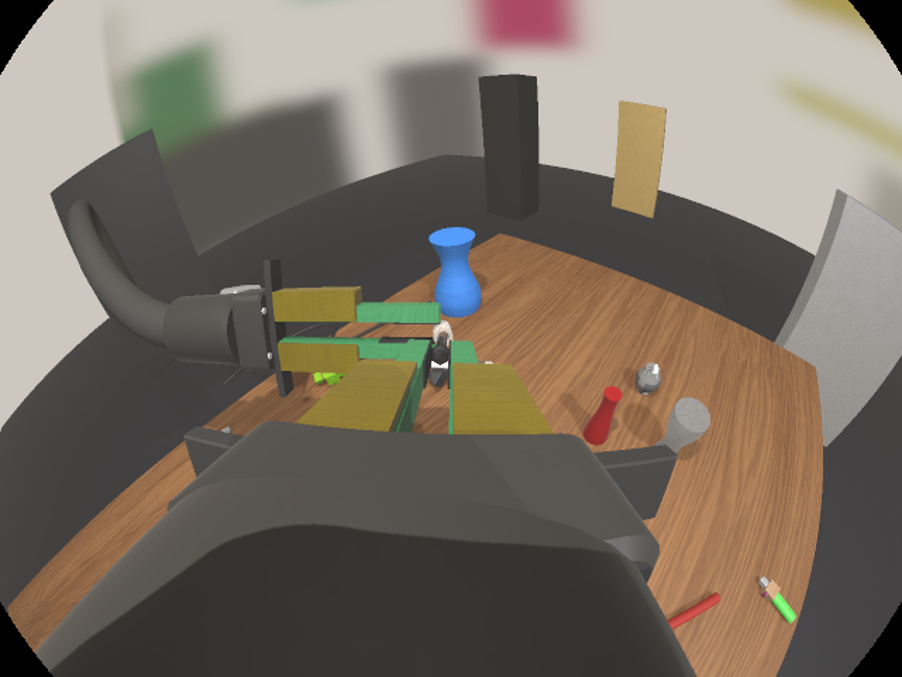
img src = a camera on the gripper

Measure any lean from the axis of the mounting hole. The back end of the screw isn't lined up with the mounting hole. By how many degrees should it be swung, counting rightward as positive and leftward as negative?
+5.0°
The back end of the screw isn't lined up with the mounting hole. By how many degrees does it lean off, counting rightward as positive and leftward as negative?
-5.0°
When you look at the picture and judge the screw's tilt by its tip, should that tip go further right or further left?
The tip should go further left.
